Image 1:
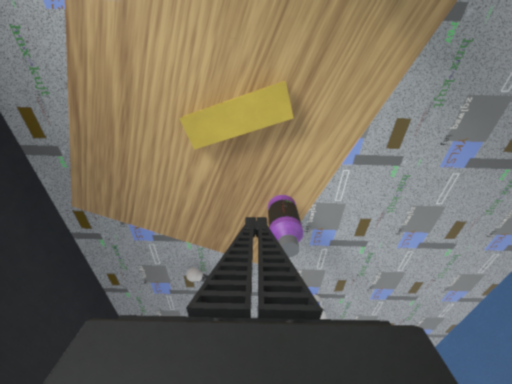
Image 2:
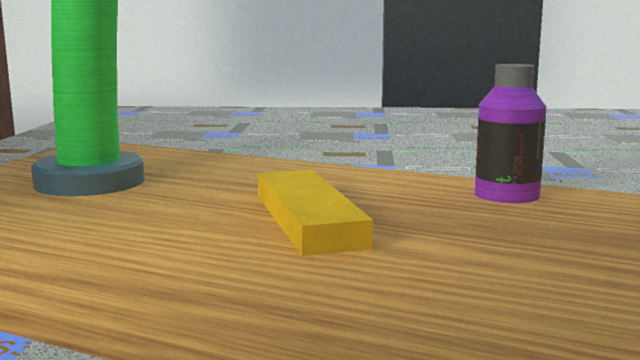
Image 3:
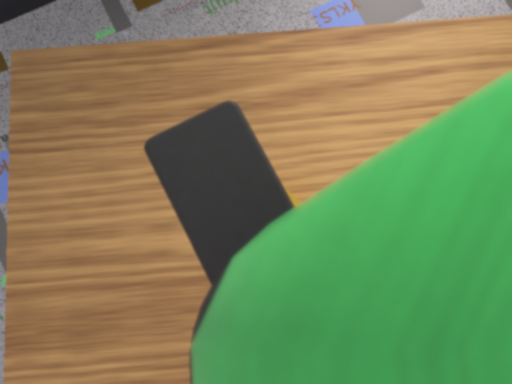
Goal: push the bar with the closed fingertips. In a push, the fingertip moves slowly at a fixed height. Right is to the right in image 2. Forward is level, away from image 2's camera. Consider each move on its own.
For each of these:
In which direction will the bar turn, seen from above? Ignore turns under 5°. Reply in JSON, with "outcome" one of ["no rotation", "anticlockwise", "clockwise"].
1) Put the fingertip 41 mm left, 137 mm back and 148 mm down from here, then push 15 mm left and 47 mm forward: {"outcome": "no rotation"}
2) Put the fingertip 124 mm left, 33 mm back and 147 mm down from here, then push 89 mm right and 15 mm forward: {"outcome": "clockwise"}
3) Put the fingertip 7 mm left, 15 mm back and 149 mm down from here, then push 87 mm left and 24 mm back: {"outcome": "clockwise"}
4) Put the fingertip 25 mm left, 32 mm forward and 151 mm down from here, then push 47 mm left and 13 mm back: {"outcome": "anticlockwise"}
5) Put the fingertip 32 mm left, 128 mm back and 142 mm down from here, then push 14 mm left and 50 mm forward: {"outcome": "no rotation"}
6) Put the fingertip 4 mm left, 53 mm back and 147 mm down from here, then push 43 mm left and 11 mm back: {"outcome": "clockwise"}
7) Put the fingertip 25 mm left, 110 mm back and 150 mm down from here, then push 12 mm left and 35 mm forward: {"outcome": "no rotation"}
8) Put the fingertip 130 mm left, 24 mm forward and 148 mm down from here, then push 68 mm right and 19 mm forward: {"outcome": "clockwise"}
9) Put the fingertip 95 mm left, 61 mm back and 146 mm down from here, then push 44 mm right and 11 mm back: {"outcome": "anticlockwise"}
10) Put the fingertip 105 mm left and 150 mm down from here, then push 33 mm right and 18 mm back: {"outcome": "clockwise"}
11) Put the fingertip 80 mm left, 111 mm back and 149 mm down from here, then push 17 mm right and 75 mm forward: {"outcome": "anticlockwise"}
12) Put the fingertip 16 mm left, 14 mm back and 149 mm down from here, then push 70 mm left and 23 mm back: {"outcome": "clockwise"}
